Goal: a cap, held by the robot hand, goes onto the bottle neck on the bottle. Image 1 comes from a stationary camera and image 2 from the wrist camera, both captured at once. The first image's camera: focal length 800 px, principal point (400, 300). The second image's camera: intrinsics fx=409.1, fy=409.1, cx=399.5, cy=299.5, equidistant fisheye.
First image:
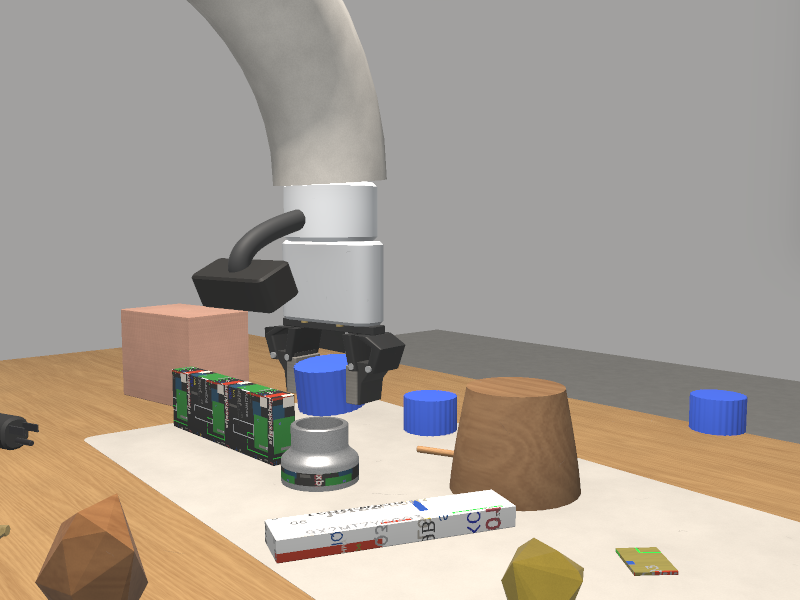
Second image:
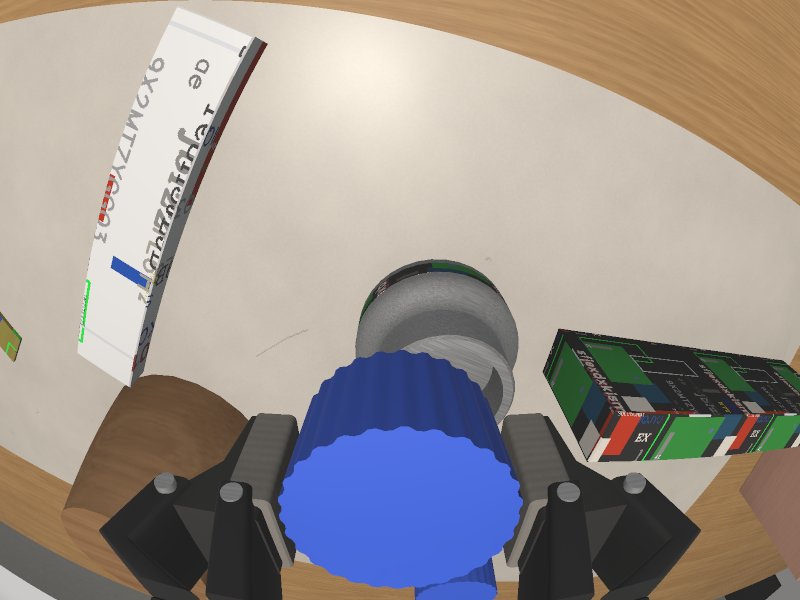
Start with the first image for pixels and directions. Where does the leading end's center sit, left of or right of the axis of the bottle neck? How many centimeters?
Right, 0.9 cm

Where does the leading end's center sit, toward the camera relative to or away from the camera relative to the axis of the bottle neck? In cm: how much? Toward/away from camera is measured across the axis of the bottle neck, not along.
Toward, 0.9 cm

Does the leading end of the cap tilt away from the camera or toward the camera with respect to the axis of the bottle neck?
Away

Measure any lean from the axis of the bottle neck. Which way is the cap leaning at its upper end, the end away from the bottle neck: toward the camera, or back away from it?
Toward the camera

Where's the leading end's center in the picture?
(332, 404)

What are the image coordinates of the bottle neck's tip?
(319, 423)

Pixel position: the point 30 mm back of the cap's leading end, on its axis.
(327, 364)

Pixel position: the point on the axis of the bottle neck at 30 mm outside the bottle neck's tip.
(319, 382)

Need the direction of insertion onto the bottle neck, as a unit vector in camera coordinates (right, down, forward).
[0.00, 1.00, 0.10]

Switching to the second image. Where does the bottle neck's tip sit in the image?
(445, 399)

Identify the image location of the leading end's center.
(399, 435)

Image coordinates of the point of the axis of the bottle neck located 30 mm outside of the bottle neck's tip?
(456, 476)

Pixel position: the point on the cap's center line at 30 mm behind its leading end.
(400, 520)

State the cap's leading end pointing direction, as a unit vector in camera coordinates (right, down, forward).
[-0.01, -0.29, 0.96]

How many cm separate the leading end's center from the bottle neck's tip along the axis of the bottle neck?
1.6 cm

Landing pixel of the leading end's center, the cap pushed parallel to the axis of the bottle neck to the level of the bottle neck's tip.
(399, 398)

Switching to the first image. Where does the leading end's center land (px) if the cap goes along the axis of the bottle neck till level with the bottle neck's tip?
(332, 426)
